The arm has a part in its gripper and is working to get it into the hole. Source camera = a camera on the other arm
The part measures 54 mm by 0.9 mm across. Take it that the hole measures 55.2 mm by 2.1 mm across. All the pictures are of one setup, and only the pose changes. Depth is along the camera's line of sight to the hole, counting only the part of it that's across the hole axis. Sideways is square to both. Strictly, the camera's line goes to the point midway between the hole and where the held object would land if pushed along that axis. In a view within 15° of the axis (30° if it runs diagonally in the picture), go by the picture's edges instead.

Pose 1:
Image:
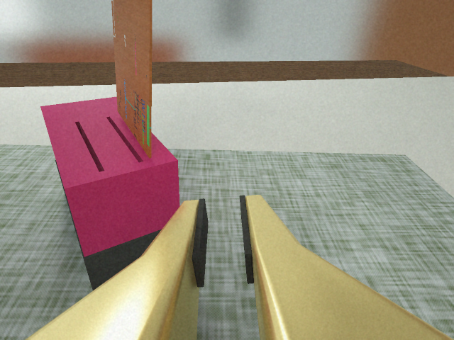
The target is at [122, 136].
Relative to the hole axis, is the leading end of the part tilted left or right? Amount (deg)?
Left, 5 deg
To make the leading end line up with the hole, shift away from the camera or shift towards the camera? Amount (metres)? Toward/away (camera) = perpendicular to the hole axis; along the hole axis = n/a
Towards, 0.0014 m
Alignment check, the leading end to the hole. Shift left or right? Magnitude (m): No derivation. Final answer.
Left, 0.0049 m

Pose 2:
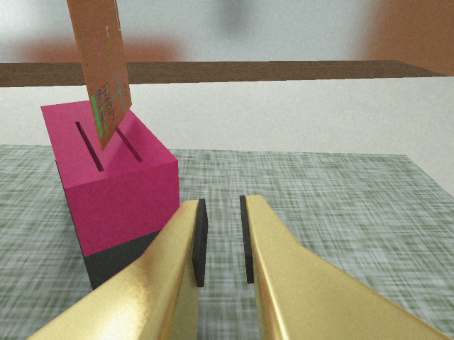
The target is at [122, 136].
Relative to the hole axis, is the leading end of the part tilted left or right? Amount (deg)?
Right, 2 deg
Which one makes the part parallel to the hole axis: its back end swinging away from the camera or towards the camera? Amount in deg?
0 deg
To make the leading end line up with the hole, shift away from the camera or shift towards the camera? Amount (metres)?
Towards, 0.0052 m
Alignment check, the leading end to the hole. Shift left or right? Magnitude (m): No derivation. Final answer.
Right, 0.0007 m

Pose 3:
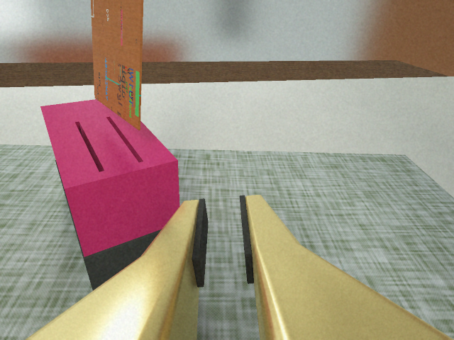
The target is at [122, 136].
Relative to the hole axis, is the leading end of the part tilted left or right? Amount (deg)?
Left, 7 deg
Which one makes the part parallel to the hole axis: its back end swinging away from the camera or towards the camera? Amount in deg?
Towards, 5 deg
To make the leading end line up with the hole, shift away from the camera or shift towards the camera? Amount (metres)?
Towards, 0.0034 m
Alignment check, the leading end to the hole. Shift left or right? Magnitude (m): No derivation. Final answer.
Right, 0.0018 m

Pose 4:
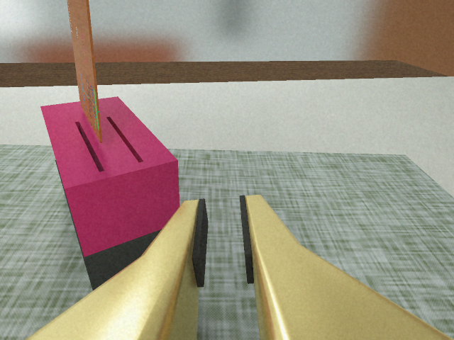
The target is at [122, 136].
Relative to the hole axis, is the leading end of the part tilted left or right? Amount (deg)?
Left, 4 deg
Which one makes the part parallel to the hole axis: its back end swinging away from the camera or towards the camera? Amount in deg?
Towards, 2 deg
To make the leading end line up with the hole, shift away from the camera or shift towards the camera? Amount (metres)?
Towards, 0.0160 m
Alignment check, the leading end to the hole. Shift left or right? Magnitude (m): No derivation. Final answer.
Right, 0.0136 m

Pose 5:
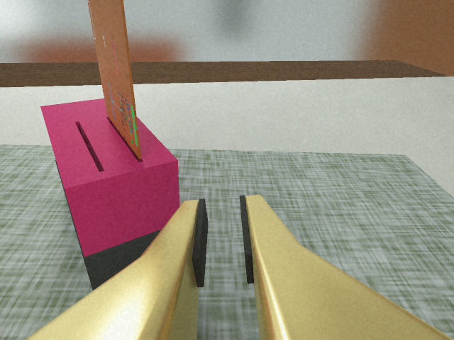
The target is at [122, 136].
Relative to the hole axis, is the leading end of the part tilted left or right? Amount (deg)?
0 deg
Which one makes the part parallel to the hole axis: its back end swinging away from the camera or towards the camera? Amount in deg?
0 deg
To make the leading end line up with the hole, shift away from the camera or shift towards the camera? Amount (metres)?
0.0000 m
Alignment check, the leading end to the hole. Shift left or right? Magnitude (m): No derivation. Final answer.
0.0000 m

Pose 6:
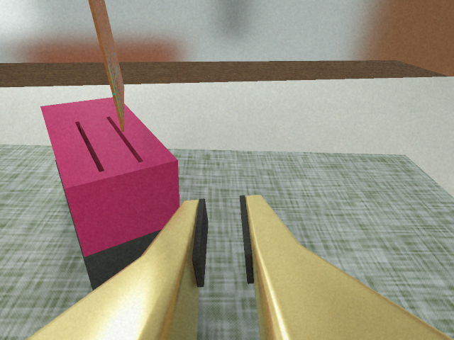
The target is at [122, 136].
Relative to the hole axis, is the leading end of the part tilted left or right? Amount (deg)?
Right, 5 deg
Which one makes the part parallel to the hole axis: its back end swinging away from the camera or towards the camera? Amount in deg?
0 deg
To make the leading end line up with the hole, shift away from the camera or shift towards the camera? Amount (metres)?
Away, 0.0065 m
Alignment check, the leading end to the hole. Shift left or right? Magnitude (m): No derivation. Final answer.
Left, 0.0023 m

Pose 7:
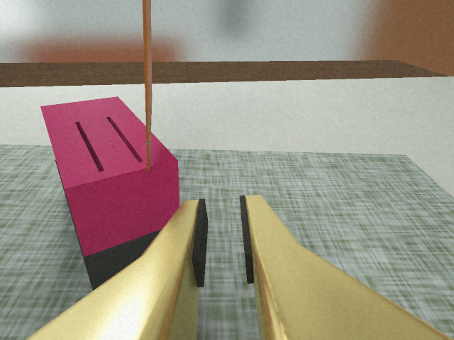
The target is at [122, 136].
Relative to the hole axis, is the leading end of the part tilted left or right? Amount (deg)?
Left, 3 deg
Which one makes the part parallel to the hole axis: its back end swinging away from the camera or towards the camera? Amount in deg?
Away, 12 deg
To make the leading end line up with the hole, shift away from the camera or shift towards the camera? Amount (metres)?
Away, 0.0097 m
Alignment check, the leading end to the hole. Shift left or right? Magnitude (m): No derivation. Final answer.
Left, 0.0128 m

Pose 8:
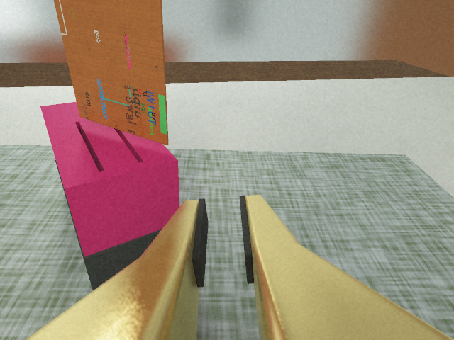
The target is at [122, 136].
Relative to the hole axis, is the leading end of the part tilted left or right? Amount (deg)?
0 deg
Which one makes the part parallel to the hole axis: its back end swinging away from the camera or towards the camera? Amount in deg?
Away, 2 deg
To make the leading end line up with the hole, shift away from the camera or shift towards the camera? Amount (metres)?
0.0000 m
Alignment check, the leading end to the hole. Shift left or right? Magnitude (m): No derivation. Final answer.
0.0000 m
